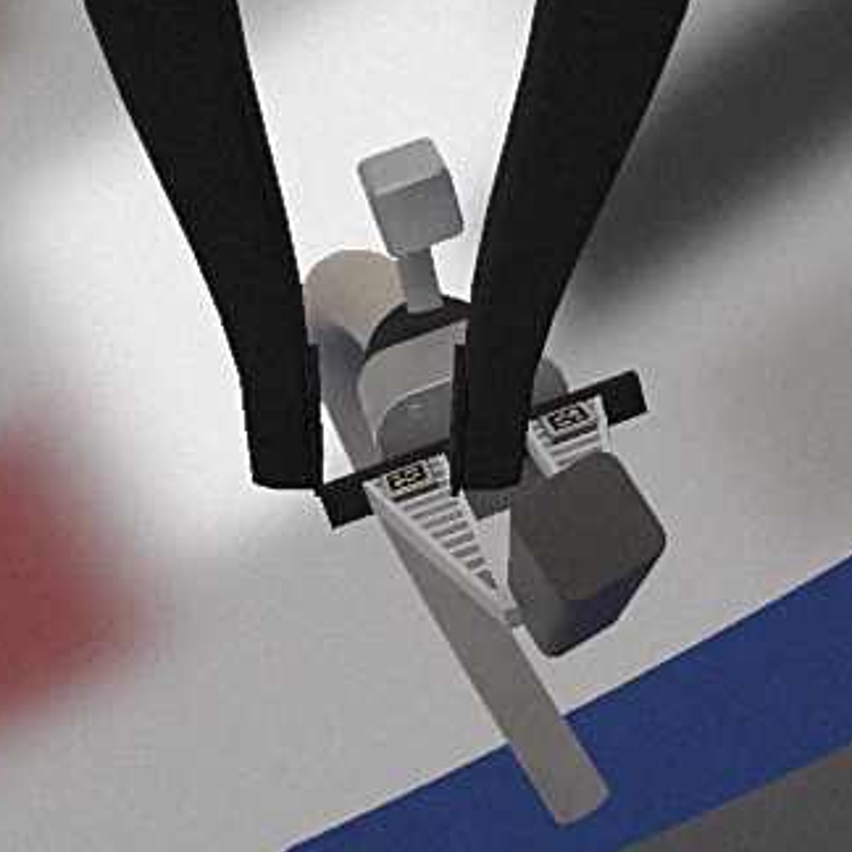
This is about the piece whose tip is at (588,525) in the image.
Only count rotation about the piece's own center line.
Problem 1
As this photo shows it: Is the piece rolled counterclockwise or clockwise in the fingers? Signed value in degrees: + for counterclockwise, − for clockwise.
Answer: +10

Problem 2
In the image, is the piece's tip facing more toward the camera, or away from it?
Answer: Toward
